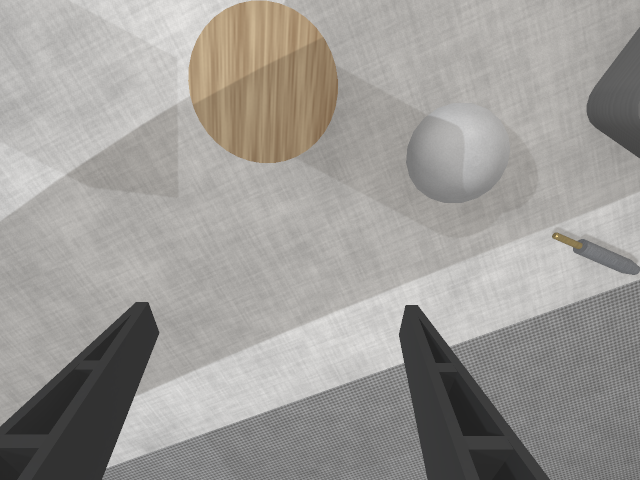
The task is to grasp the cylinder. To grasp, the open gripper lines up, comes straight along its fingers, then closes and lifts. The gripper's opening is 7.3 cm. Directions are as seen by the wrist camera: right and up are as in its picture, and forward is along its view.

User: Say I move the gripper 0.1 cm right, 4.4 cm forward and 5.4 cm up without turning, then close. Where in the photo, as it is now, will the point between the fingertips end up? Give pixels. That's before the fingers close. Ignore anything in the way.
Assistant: (294, 167)

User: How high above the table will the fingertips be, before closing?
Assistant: 4.2 cm

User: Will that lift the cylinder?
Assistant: No.

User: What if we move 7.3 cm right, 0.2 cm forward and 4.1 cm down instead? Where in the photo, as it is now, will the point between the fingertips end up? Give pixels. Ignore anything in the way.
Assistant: (521, 454)

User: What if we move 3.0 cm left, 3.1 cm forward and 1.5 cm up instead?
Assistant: (210, 262)

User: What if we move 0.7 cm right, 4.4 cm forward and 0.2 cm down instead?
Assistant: (307, 300)

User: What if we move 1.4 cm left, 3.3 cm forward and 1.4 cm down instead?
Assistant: (254, 336)

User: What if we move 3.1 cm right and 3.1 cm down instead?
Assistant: (384, 424)
